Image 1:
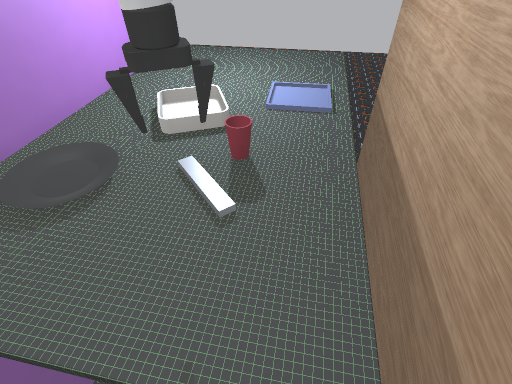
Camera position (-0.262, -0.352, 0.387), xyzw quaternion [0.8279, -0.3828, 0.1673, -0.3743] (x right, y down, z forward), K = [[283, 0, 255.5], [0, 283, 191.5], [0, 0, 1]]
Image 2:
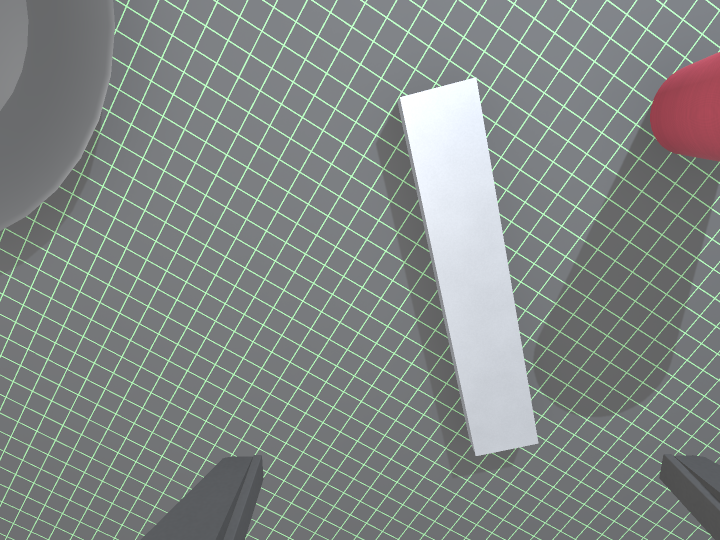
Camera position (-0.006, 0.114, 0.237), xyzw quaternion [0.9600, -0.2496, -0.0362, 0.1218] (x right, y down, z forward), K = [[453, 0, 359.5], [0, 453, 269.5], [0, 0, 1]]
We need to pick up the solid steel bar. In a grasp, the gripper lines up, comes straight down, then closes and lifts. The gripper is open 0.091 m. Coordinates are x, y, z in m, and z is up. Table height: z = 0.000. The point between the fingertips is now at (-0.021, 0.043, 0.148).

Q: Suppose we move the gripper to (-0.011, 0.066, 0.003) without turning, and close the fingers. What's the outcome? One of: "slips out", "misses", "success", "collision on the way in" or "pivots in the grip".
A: collision on the way in

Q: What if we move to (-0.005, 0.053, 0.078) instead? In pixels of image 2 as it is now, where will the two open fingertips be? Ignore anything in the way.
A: (322, 301) and (570, 299)

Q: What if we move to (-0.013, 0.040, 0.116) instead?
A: (311, 389) and (618, 388)

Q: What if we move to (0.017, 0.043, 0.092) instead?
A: (393, 309) and (664, 308)
